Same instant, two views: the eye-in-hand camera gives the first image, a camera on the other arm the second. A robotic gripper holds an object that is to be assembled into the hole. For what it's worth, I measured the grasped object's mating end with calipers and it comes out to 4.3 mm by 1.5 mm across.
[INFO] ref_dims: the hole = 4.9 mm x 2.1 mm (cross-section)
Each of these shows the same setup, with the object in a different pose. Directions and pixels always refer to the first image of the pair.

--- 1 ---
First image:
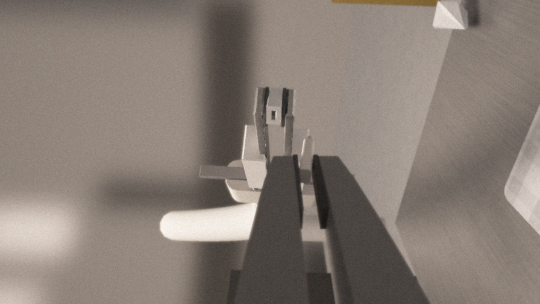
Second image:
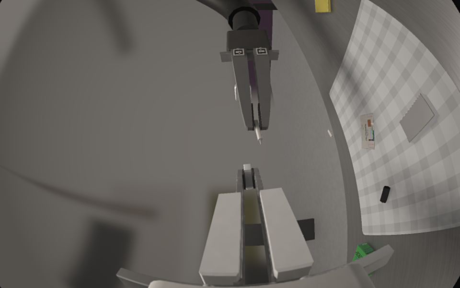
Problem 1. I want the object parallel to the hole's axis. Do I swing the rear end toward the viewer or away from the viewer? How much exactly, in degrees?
1 degree away
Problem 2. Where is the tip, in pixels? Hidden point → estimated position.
(309, 139)
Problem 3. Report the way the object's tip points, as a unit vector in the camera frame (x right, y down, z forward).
[0.16, -0.53, 0.84]

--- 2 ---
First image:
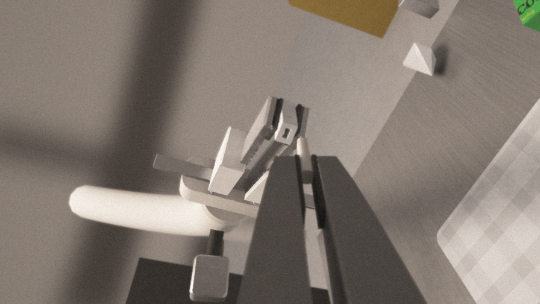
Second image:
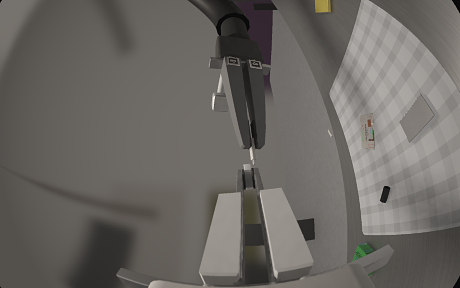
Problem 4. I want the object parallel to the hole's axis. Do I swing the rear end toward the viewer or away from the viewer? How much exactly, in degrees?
0 degrees
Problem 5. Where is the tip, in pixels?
(301, 137)
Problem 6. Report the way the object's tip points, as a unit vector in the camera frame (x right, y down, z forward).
[0.00, -0.56, 0.83]

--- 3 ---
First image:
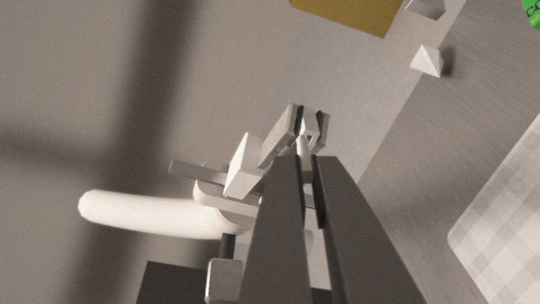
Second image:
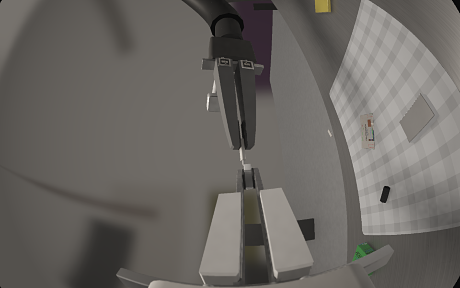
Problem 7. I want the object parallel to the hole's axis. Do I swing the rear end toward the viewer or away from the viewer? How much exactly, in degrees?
0 degrees
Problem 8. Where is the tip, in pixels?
(301, 137)
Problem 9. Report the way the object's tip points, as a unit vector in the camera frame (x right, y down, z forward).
[0.00, -0.56, 0.83]

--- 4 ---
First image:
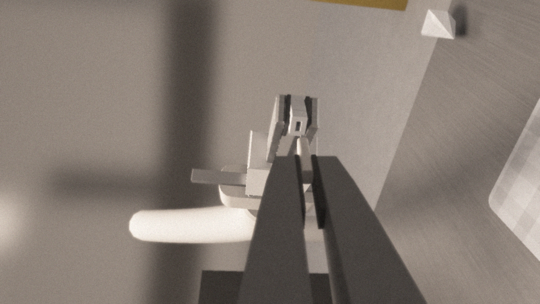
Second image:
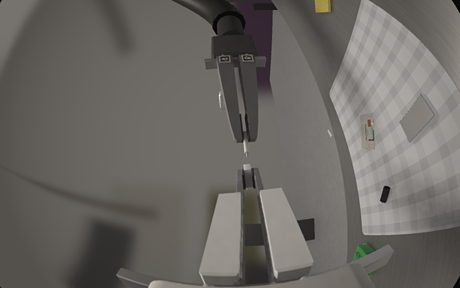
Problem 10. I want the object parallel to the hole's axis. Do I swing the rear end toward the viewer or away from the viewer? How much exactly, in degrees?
0 degrees
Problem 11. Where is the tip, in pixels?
(301, 137)
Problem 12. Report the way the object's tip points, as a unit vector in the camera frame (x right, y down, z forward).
[0.00, -0.56, 0.83]
